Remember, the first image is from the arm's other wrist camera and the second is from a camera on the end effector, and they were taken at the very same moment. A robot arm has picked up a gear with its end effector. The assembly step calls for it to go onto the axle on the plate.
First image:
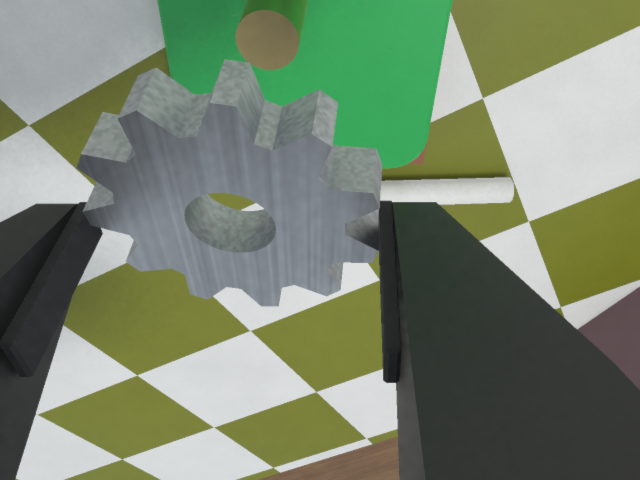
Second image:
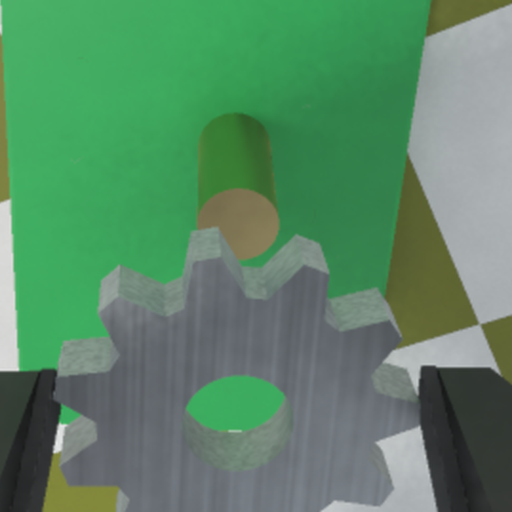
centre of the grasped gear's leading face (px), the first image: [241, 182]
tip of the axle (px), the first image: [267, 41]
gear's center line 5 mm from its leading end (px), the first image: [233, 210]
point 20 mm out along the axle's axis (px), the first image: [249, 103]
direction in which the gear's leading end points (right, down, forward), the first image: [0.10, -0.78, 0.62]
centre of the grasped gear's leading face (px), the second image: [233, 387]
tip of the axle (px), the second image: [238, 225]
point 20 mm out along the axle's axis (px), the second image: [242, 306]
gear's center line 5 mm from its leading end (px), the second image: [236, 412]
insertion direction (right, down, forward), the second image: [-0.04, -0.53, 0.85]
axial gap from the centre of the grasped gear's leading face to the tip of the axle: 37.2 mm
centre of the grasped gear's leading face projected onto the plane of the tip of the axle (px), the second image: [228, 218]
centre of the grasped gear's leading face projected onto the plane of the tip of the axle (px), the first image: [275, 46]
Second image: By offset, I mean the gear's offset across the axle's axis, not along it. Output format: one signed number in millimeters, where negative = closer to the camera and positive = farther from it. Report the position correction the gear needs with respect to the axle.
1.0
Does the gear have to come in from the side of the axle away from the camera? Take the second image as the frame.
No
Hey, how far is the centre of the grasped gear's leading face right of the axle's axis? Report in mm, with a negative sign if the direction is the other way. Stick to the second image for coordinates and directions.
-1.3
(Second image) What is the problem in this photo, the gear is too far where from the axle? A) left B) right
A
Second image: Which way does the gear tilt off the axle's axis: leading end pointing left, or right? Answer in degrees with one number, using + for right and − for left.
-2.6
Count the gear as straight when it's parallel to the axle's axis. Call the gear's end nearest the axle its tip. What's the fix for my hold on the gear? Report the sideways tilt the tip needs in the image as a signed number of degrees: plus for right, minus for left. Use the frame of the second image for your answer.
2.6°
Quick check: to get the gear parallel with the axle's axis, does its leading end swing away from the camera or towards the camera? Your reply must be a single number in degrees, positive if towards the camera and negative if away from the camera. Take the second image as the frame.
6.4
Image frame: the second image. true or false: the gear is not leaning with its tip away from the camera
false
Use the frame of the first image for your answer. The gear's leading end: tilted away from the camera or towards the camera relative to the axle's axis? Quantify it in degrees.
towards, 6.9 degrees
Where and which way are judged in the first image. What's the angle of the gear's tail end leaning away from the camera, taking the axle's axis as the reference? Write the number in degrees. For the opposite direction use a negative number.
6.9
